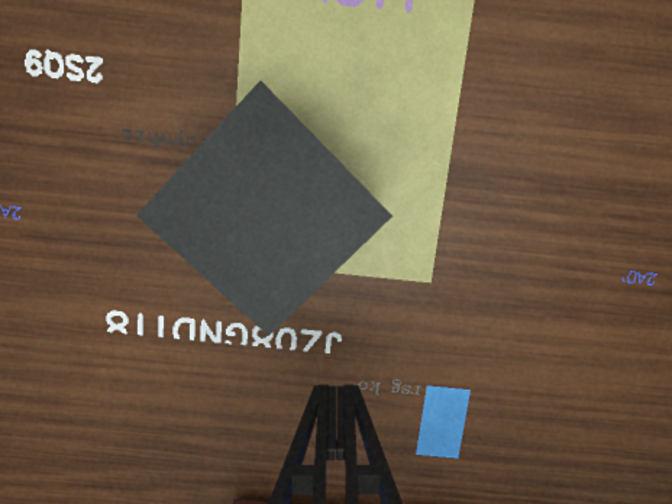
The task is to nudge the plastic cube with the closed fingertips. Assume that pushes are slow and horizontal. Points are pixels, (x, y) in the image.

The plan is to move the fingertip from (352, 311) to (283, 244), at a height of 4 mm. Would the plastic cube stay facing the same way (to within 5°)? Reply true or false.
false
